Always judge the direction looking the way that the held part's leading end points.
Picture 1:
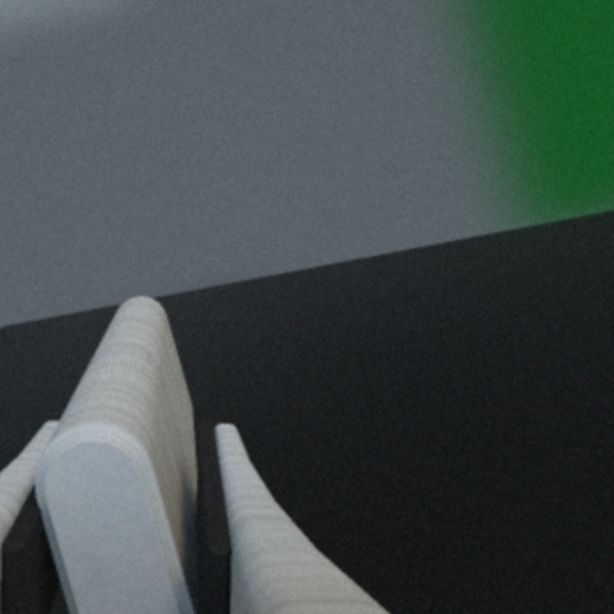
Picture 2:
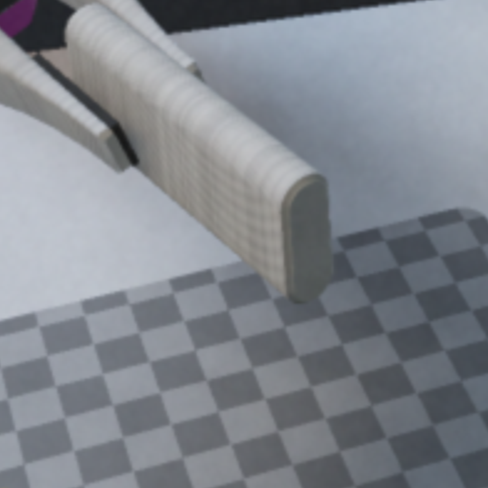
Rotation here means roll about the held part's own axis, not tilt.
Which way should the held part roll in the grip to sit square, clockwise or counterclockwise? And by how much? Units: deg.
Clockwise, 17°
